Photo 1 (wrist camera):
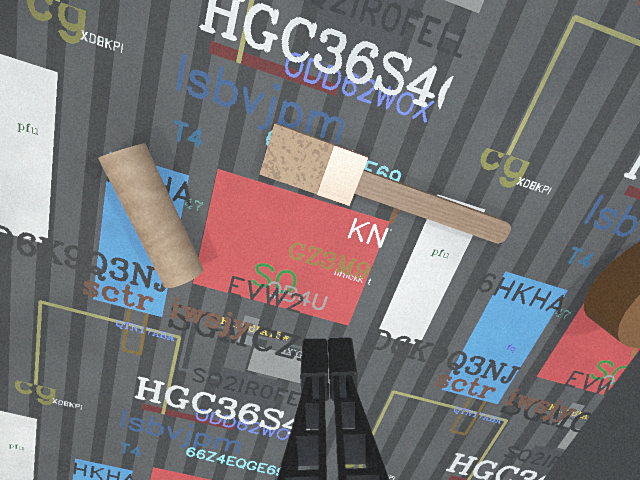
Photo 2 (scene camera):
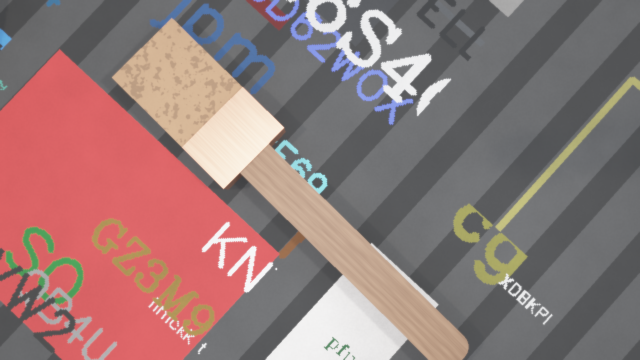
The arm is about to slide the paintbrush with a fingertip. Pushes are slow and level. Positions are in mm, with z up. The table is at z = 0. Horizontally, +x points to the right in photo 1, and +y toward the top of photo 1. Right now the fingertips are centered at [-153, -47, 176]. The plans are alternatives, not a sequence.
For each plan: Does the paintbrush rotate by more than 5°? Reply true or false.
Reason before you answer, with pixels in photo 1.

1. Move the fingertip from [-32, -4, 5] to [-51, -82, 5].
Center of mass: [370, 185]
Path: [484, 158] to [446, 254]
Looking along the push, its line passes 77 mm left of the center of mass.
Pushing on the left turns it clockwise.
Answer: true

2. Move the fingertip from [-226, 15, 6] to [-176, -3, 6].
Center of mass: [370, 185]
Path: [221, 131] to [291, 156]
The line of the push goes through the center of mass.
That leaves almost no lever to turn it.
Answer: false

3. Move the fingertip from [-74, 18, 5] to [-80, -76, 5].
Center of mass: [370, 185]
Path: [431, 127] to [411, 248]
Looking along the push, its line passes 40 mm left of the center of mass.
Pushing on the left turns it clockwise.
Answer: true

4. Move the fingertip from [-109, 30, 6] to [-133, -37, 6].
Center of mass: [370, 185]
Path: [384, 109] to [348, 201]
Looking along the push, its line passes 11 mm right of the center of mass.
Pushing on the right turns it counterclockwise.
Answer: true

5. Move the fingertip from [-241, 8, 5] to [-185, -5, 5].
Center of mass: [370, 185]
Path: [202, 141] to [278, 159]
Looking along the push, its line passes 3 mm left of the center of mass.
That leaves almost no lever to turn it.
Answer: false

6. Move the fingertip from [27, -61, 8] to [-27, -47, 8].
Center of mass: [370, 185]
Path: [548, 231] to [484, 214]
The line of the push goes through the center of mass.
That leaves almost no lever to turn it.
Answer: false
